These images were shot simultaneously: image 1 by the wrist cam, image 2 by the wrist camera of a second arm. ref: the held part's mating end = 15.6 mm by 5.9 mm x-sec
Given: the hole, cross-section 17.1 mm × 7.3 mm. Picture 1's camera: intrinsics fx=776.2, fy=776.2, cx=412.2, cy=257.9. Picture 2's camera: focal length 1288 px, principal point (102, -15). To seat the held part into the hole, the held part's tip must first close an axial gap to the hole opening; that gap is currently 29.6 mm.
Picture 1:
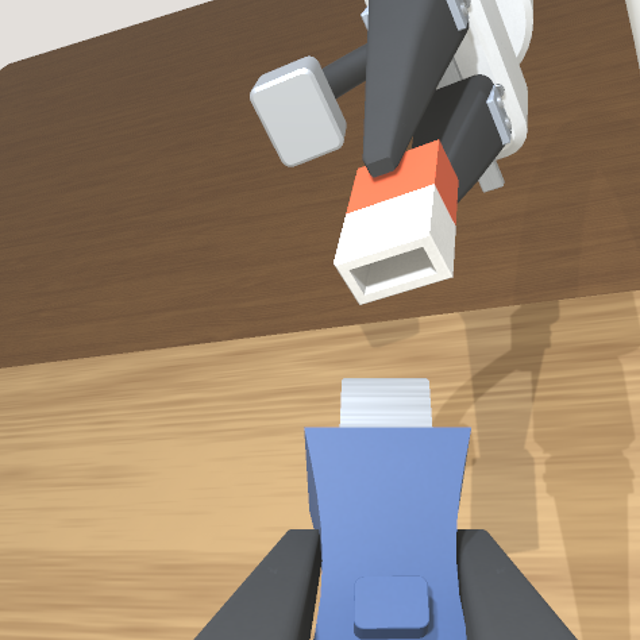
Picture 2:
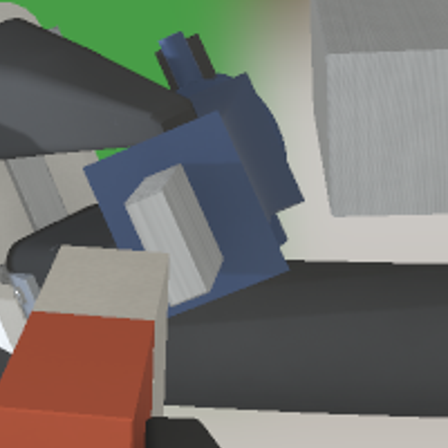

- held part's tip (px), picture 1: (385, 388)
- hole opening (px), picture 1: (392, 271)
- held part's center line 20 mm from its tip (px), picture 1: (386, 482)
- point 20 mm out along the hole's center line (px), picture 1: (382, 337)
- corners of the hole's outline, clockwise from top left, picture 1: (348, 270), (423, 246), (437, 273), (364, 295)
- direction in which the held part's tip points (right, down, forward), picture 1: [-0.04, -0.64, 0.77]
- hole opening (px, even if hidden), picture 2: (112, 339)
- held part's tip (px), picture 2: (166, 248)
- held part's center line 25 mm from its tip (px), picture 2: (191, 207)
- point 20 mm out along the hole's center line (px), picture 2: (131, 274)
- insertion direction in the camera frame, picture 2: [-0.13, 0.15, -0.98]
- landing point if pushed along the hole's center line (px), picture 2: (145, 340)
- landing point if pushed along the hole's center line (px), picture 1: (399, 284)

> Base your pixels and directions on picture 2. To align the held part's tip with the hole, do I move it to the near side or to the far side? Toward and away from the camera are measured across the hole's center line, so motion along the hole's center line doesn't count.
far side

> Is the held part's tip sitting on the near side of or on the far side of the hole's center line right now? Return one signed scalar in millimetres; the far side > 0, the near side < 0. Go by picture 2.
-0.9

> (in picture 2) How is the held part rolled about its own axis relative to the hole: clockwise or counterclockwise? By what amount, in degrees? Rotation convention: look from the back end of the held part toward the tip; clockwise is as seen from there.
27° clockwise

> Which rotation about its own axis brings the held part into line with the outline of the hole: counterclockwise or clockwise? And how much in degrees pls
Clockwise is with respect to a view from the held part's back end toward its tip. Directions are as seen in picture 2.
27° counterclockwise

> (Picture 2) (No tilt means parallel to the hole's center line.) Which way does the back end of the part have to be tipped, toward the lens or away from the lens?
Toward the lens

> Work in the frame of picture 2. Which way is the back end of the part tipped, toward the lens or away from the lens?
Away from the lens

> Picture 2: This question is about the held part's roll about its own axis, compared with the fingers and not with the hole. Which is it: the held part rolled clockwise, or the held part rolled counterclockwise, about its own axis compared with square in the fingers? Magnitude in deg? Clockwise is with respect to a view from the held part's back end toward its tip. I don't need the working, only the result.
1° clockwise

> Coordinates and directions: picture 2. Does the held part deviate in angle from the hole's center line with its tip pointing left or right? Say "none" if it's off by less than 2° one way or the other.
left

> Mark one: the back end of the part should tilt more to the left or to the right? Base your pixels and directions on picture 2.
left

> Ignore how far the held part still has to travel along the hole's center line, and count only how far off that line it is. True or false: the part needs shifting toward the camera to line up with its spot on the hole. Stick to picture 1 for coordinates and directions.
True

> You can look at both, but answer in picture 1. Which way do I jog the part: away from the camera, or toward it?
toward
